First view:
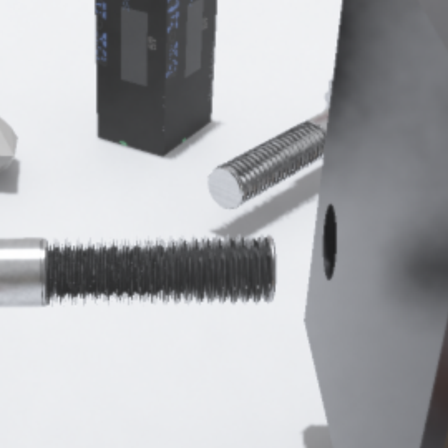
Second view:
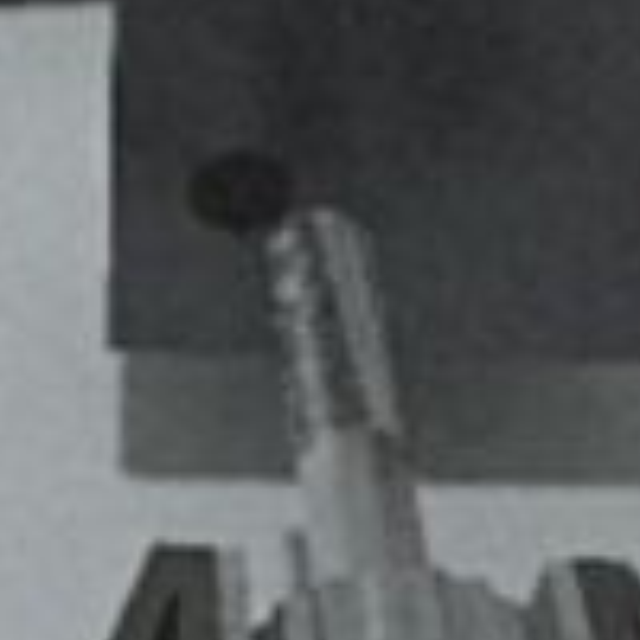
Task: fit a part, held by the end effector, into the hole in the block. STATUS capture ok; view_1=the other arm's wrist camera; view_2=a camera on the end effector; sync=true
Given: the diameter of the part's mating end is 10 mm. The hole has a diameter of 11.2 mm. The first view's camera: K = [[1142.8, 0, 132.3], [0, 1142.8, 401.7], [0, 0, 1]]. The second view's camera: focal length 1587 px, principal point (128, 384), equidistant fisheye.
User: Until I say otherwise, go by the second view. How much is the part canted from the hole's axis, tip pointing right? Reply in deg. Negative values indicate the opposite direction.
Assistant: -1

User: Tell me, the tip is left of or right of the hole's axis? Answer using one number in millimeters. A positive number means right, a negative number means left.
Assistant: 7.4

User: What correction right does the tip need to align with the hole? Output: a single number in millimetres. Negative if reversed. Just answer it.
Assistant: -7.4

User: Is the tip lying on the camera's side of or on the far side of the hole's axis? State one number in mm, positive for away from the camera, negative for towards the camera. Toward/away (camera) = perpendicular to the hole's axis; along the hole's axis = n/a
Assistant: 1.1

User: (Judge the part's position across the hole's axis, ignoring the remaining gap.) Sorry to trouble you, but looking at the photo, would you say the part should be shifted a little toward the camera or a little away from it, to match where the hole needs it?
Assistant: toward
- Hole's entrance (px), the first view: (329, 242)
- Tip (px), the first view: (271, 269)
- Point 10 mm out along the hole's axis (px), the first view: (261, 242)
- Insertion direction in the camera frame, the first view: [1.00, -0.01, 0.01]
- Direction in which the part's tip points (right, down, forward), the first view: [1.00, -0.02, 0.03]
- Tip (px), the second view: (318, 246)
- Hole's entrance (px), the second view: (240, 193)
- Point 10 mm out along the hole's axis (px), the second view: (244, 249)
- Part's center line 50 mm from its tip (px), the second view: (379, 631)
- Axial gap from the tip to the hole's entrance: 9.3 mm
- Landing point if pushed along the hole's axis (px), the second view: (311, 194)
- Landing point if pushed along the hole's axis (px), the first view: (337, 269)

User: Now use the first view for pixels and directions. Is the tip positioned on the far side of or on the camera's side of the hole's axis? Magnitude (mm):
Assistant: Camera's side, 6.5 mm

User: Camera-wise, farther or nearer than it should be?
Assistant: Nearer
